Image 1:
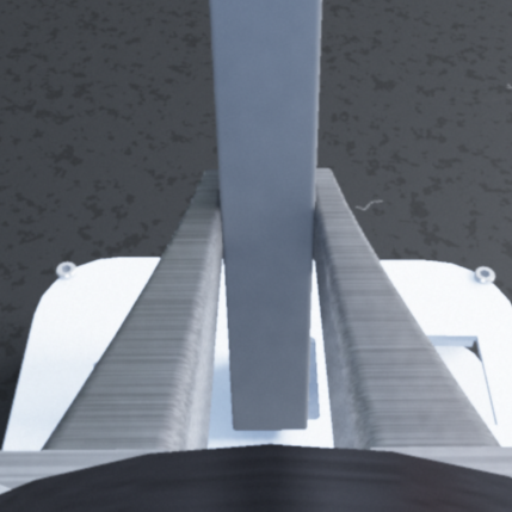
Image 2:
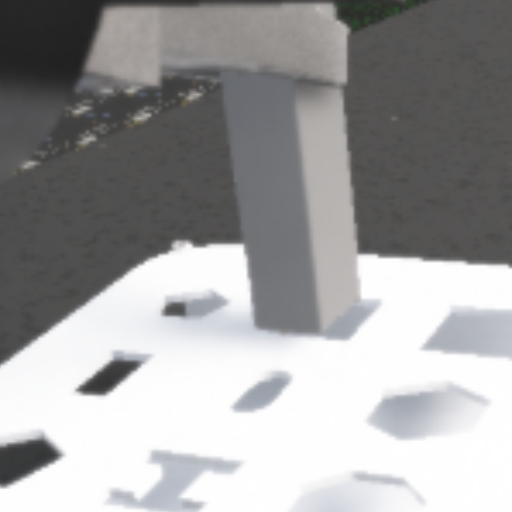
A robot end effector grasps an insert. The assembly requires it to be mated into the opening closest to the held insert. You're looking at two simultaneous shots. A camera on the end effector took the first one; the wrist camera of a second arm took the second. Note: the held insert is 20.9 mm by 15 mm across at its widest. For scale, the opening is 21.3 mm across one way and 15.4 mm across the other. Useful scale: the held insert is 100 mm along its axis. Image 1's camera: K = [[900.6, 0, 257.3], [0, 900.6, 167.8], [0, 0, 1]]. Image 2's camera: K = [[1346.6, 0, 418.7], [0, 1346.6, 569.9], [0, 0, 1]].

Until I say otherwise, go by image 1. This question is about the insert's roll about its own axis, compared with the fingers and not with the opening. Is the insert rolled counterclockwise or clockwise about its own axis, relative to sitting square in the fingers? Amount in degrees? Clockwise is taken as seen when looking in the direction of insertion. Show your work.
Across its bottom, its midline runs from [238, 390] to [301, 390]
Square in the fingers, that would run from [238, 390] to [301, 390]
So it's rolled about 0°
Answer: 0°
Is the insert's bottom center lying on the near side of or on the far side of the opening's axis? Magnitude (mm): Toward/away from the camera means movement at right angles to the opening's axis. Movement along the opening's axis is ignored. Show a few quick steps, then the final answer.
Image 1: bottom at [269, 390], opening at [281, 376]
Image 2: bottom at [309, 315], opening at [333, 317]
Let g be the gap along the axis, d the offset away from image 1's camera, and s the offset to the right in image 1
s ≈ -2.4 mm
In image 1 it looks -3.0 mm out along the axis: 0.58 g + 0.81 d + 0.01 s = -3.0
In image 2 it looks 0.7 mm out along the axis: 0.92 g + 0.34 d - 0.18 s = 0.7
Solving: g = 2.2 mm, d = -5.3 mm
Answer: near side, 5.3 mm
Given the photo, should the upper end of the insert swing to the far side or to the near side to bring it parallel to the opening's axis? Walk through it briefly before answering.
If it were straight, the insert would be seen about 35° from end-on
It's seen about 37° from end-on
Its upper end leans 37 - 35 = 2° to the far side, so its bottom points to the near side
Answer: near side
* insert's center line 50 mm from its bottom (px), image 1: [267, 210]
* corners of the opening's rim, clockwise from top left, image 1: [246, 335], [315, 336], [320, 420], [245, 419]
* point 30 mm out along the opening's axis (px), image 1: [287, 283]
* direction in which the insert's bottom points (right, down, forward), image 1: [0.02, 0.78, 0.63]
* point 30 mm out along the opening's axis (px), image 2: [318, 171]
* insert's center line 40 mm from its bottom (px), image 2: [285, 110]
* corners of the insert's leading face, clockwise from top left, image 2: [260, 330], [299, 297], [357, 300], [320, 334]
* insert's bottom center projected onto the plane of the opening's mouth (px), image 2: [310, 325]
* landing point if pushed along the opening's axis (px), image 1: [269, 396]
